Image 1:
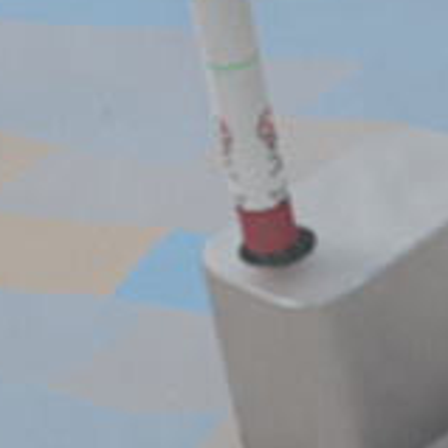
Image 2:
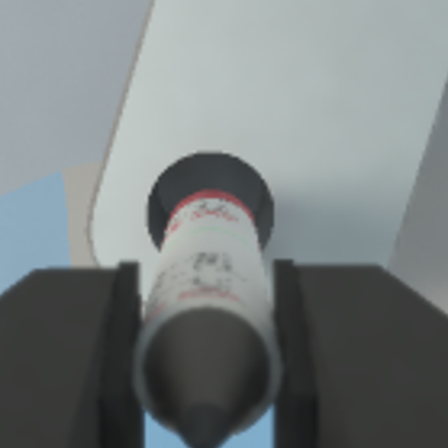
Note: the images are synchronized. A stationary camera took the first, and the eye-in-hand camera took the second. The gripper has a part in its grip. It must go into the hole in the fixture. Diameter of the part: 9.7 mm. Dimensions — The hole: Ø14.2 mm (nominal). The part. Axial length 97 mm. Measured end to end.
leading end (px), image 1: (271, 241)
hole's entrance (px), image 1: (277, 245)
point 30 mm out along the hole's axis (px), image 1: (247, 100)
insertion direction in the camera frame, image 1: [0.12, 0.85, 0.52]
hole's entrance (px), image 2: (210, 214)
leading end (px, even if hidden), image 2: (211, 232)
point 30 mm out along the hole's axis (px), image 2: (210, 248)
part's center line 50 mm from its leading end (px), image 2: (208, 306)
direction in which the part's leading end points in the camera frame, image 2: [0.05, -0.26, 0.97]
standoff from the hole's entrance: 2.1 mm
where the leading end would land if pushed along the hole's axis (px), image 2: (211, 230)
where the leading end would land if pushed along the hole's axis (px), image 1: (273, 251)
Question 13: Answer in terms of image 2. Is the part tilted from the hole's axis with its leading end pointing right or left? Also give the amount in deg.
0°
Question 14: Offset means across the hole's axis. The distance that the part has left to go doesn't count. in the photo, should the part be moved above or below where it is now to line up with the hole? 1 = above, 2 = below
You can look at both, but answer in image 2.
1
